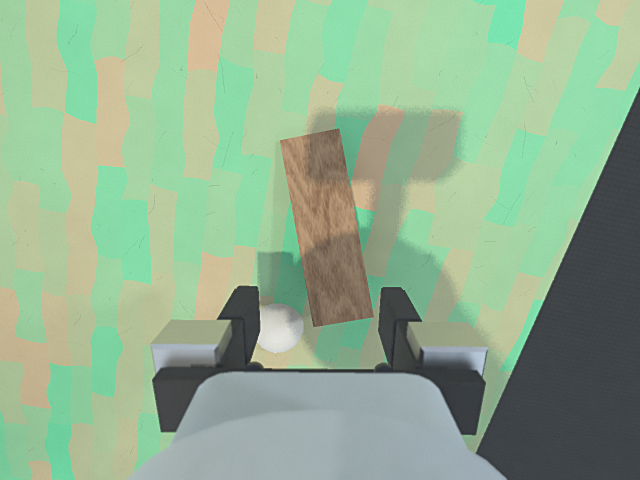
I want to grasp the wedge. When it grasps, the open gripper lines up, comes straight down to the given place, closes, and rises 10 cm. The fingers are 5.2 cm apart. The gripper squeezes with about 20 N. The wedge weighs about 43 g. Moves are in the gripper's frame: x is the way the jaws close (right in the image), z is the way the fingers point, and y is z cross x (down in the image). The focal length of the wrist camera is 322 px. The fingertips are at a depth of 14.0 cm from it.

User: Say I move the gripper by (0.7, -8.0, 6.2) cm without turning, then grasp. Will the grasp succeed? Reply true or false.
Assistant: false

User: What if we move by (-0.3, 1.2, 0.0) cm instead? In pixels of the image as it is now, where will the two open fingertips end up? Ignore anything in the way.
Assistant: (253, 332) and (370, 333)

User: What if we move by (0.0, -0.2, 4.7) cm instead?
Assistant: (274, 265) and (365, 266)

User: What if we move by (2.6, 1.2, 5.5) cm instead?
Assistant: (319, 282) and (404, 283)

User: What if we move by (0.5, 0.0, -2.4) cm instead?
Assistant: (260, 341) and (403, 342)

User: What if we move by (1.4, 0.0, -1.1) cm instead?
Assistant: (288, 322) and (417, 324)

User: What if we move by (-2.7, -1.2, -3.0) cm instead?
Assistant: (161, 320) and (316, 321)

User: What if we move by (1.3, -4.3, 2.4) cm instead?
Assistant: (292, 200) and (403, 201)
